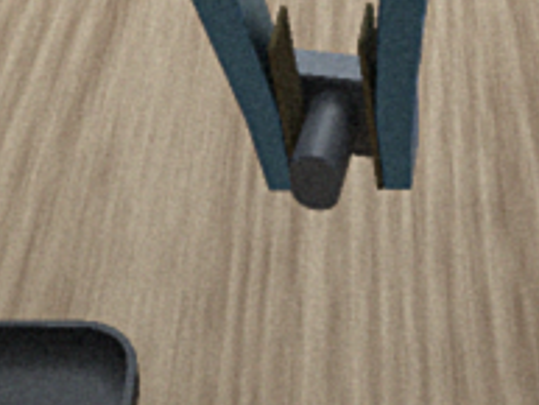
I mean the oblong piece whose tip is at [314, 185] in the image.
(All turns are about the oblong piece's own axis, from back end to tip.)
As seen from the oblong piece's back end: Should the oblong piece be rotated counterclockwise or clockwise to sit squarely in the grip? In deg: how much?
6.5° clockwise
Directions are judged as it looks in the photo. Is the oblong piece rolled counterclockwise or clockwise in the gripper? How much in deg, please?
6.5° clockwise
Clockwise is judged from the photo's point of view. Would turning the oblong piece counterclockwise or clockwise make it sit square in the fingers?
counterclockwise
